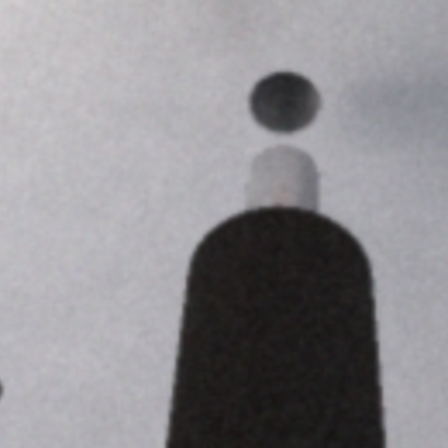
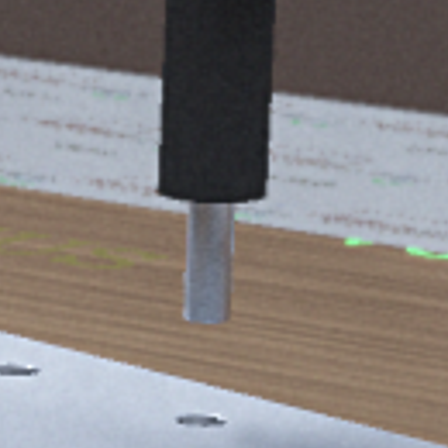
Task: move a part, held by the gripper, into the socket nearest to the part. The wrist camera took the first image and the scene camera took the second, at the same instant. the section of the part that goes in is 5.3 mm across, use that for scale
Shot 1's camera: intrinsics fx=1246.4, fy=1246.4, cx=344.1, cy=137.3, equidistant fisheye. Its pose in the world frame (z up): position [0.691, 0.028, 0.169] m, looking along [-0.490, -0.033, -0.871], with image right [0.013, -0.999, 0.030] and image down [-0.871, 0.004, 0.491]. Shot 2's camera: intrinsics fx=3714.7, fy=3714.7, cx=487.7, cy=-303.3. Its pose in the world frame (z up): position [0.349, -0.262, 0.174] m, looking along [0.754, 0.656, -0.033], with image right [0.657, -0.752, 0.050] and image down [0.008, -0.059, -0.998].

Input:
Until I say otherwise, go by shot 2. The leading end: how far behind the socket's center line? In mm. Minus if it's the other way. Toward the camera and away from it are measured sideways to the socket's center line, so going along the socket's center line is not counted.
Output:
0.1

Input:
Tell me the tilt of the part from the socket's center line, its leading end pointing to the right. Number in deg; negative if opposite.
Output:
0

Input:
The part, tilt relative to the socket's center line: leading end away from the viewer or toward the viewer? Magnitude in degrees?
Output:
0°
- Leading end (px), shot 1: (283, 173)
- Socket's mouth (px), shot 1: (284, 104)
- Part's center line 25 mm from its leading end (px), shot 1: (277, 393)
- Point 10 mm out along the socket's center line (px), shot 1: (283, 165)
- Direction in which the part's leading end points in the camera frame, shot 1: [-0.03, -0.49, 0.87]
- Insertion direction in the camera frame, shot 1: [-0.03, -0.49, 0.87]
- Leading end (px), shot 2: (206, 318)
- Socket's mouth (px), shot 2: (201, 420)
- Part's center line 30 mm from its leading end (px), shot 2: (218, 52)
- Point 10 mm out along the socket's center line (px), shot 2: (205, 331)
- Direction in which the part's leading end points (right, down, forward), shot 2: [-0.05, 1.00, 0.03]
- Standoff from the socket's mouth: 11.4 mm
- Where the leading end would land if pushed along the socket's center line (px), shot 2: (202, 419)
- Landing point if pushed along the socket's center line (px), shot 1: (284, 103)
